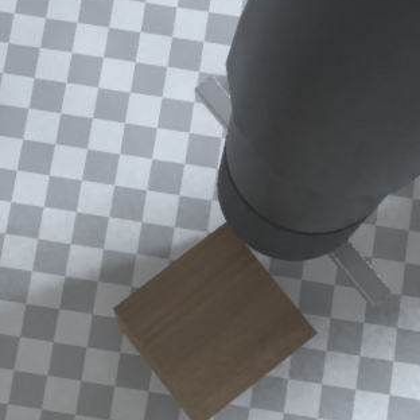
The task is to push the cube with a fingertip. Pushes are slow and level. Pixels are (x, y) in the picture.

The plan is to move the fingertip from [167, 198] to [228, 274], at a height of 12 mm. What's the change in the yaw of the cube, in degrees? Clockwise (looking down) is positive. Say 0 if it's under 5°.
21
